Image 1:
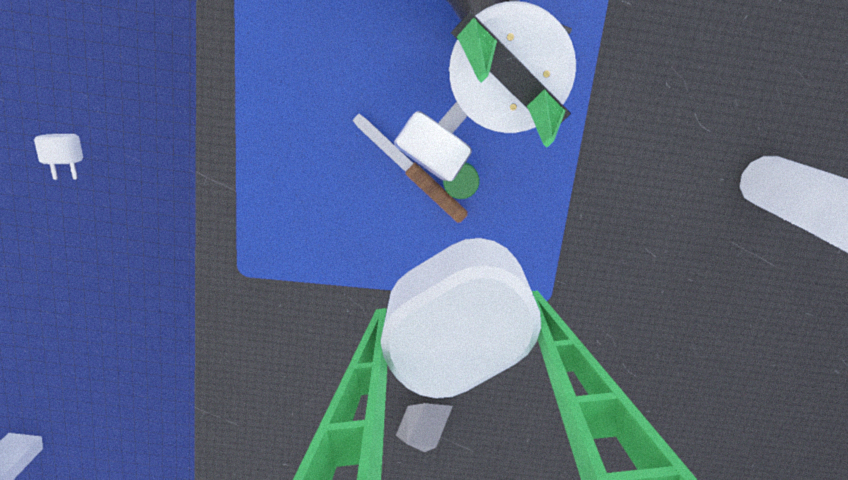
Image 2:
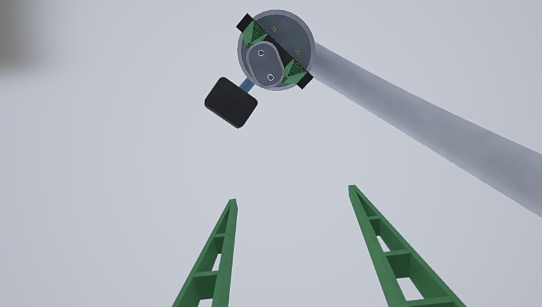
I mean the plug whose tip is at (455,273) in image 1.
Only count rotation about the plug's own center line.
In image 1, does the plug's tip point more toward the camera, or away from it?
away
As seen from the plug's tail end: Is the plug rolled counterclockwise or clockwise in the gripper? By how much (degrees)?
26 degrees counterclockwise
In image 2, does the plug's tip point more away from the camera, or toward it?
toward
